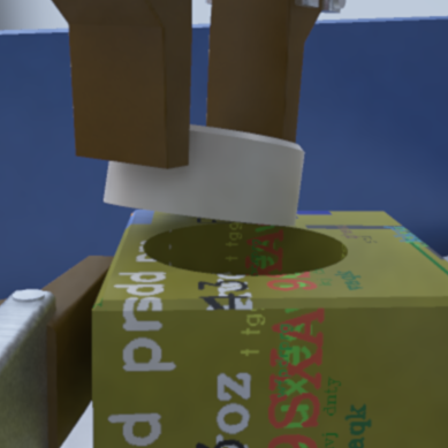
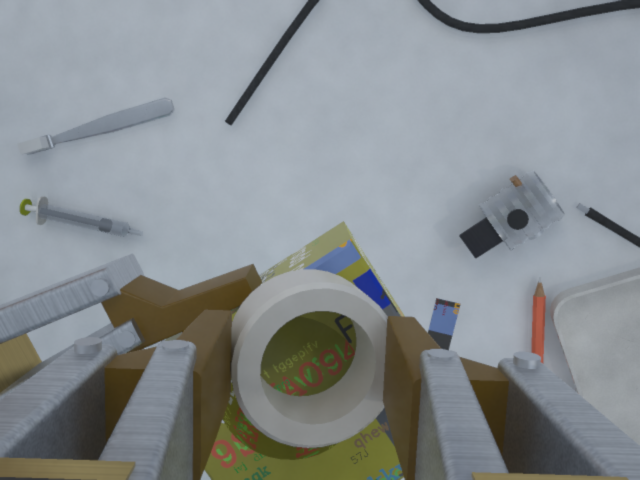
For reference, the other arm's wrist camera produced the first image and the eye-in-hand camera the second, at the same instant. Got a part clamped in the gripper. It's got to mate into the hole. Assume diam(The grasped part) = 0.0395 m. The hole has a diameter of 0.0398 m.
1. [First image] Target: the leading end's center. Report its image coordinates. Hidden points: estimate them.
(200,213)

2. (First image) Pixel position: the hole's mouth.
(246,245)

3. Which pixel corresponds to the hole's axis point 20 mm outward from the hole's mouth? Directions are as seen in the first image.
(249,144)

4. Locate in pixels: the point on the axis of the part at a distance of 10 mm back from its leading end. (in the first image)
(207,165)

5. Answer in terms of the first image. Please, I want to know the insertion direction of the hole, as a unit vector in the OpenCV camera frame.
[-0.04, 0.99, 0.15]

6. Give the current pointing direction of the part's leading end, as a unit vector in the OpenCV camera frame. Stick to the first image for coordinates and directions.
[-0.13, 0.99, -0.04]

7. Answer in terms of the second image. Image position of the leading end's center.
(305,345)

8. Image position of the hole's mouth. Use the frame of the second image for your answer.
(290,389)

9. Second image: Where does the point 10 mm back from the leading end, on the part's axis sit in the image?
(313,358)

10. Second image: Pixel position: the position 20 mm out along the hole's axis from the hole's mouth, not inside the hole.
(286,422)

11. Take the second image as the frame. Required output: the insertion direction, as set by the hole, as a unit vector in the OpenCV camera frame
[-0.01, -0.14, 0.99]

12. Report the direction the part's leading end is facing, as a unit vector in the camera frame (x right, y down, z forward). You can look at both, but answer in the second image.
[-0.21, -0.14, 0.97]

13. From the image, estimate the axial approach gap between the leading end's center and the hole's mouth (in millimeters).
4.2

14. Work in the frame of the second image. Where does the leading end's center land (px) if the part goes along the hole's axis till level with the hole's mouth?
(305,340)

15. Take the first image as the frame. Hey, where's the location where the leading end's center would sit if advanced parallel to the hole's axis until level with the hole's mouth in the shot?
(200,232)

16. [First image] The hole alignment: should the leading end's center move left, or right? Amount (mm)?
9.3 mm right

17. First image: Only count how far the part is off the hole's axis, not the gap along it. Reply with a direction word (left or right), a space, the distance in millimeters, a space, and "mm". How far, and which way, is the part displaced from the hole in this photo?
left 9.3 mm

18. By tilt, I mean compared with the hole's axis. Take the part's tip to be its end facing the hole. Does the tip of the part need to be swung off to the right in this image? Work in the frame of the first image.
Yes.

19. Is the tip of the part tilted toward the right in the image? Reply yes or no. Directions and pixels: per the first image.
no

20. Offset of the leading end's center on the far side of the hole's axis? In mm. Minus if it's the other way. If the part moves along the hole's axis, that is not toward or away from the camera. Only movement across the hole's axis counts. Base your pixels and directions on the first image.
10.2

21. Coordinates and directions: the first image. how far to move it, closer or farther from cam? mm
closer, 10.2 mm

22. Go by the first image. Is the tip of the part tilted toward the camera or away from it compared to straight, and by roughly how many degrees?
Toward the camera, 10°

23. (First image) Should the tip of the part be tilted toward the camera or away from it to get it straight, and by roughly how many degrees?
Away from the camera, 10°
